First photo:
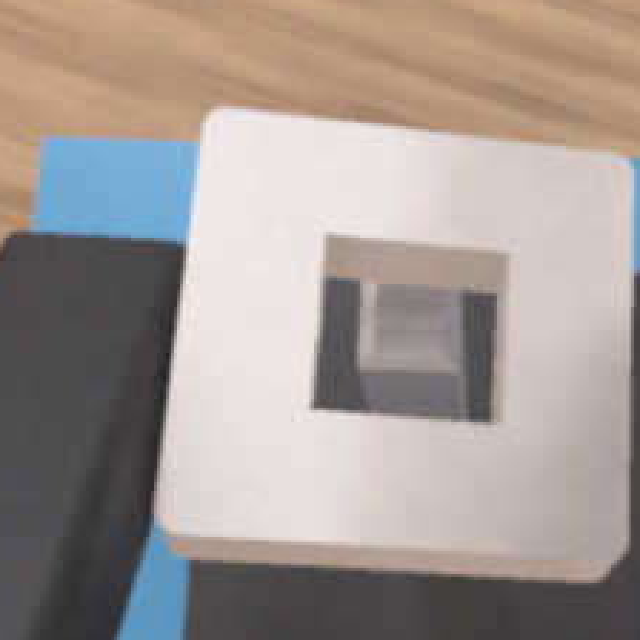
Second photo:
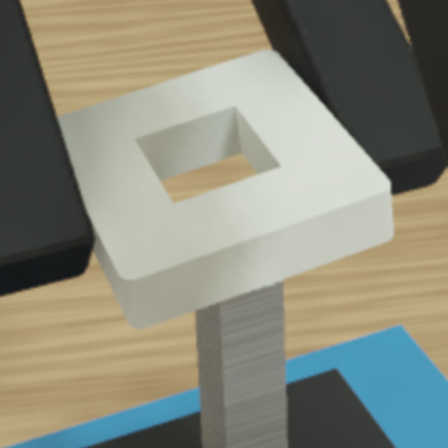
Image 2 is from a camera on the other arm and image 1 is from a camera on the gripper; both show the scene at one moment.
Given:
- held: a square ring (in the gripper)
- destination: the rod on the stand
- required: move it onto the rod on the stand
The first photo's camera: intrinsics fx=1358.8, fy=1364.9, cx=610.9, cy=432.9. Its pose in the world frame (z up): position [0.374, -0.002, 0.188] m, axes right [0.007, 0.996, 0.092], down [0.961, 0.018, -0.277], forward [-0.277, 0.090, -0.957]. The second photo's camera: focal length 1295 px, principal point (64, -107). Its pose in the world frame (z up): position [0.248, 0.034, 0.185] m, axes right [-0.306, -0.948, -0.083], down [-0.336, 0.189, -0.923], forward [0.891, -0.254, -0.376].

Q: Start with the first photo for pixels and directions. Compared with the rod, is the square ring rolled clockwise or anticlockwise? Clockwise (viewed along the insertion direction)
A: clockwise
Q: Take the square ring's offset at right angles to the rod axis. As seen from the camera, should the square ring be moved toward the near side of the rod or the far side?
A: far
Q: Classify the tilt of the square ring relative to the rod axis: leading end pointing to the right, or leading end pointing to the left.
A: left
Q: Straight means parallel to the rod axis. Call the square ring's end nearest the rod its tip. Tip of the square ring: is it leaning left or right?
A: Left.
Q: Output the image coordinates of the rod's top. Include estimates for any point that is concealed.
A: (409, 317)
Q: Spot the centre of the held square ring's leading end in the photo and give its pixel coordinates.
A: (406, 365)
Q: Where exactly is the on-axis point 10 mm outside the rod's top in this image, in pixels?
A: (401, 256)
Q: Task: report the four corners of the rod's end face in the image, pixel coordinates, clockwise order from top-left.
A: (376, 285), (444, 286), (442, 350), (374, 348)
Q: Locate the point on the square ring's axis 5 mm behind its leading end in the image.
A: (411, 335)
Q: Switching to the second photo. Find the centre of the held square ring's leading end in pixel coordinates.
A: (213, 201)
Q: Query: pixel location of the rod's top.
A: (236, 260)
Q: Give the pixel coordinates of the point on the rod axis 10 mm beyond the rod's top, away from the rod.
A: (232, 172)
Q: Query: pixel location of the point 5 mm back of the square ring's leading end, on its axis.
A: (207, 160)
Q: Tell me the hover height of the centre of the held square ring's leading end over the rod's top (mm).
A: 3.9 mm
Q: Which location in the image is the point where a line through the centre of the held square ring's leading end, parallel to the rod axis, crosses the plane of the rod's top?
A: (215, 233)
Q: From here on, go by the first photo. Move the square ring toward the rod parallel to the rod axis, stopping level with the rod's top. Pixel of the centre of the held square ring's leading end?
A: (410, 385)
